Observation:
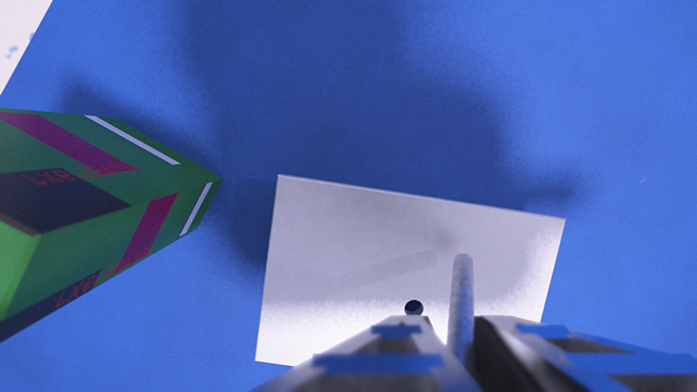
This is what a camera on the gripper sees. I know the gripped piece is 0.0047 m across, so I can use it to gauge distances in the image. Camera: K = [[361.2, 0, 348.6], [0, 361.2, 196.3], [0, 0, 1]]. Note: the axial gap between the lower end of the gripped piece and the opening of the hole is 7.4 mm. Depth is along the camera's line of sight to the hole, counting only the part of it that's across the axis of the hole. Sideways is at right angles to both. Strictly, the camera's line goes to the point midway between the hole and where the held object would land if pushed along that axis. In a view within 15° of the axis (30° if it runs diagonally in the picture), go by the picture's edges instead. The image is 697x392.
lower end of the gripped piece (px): [463, 261]
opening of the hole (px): [413, 308]
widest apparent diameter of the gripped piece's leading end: 20 px
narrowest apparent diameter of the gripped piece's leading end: 17 px
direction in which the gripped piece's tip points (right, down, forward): [0.30, -0.28, 0.91]
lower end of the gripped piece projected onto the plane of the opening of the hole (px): [454, 252]

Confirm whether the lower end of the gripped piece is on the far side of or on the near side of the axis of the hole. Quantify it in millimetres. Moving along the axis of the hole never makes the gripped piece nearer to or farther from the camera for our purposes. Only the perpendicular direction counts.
8 mm to the near side

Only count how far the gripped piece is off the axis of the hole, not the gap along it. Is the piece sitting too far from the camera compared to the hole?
No

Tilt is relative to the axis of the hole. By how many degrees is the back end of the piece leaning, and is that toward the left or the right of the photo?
19°, toward the left.

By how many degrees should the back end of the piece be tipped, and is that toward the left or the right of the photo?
19°, toward the right.

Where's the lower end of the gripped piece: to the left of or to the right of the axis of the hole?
right

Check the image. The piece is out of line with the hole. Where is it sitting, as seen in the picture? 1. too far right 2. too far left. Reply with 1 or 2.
1
